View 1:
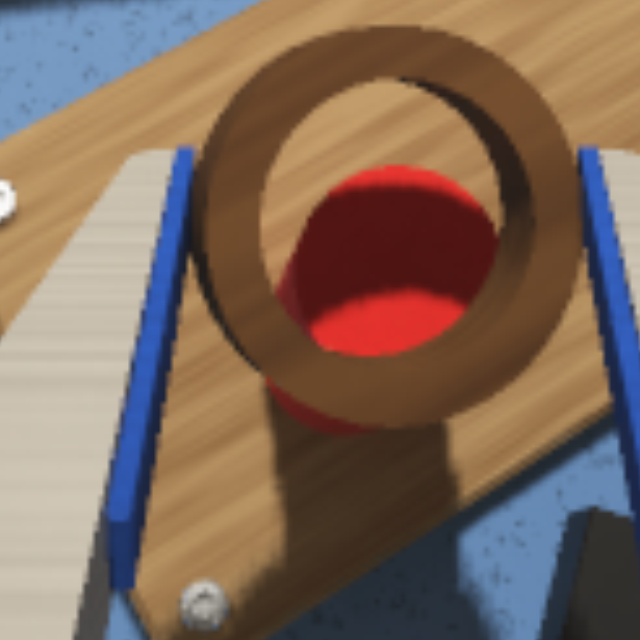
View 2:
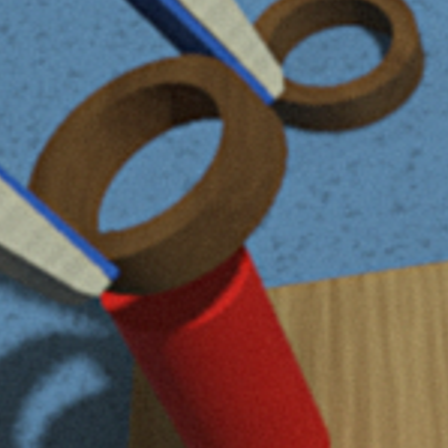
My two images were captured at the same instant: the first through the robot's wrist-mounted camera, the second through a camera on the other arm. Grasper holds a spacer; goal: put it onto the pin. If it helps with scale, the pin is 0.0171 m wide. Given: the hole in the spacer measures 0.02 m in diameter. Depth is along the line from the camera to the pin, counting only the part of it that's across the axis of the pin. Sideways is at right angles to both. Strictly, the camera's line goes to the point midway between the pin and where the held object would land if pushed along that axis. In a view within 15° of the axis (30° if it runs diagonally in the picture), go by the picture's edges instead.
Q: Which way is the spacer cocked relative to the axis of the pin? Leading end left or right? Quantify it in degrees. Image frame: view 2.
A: 15° right

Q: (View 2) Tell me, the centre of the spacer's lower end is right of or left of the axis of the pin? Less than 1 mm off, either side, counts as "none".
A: Right

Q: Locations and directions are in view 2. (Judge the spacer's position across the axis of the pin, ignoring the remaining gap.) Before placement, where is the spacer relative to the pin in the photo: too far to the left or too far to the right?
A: It's too far to the right.
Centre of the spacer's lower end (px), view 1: (372, 215)
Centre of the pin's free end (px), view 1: (401, 272)
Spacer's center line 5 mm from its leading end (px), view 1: (390, 219)
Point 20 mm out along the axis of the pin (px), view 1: (438, 225)
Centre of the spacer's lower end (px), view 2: (178, 192)
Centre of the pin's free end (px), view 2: (174, 272)
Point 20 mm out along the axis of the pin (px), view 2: (121, 167)
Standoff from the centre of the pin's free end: 0.0120 m
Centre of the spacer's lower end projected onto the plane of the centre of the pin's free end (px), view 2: (207, 254)
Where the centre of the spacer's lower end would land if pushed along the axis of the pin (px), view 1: (355, 244)

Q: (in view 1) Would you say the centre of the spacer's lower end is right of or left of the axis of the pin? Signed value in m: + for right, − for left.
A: -0.0037

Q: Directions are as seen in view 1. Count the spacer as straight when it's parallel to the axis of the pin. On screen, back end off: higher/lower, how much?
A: Lower, 14°

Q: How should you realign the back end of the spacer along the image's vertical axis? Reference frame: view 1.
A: Tilt it up
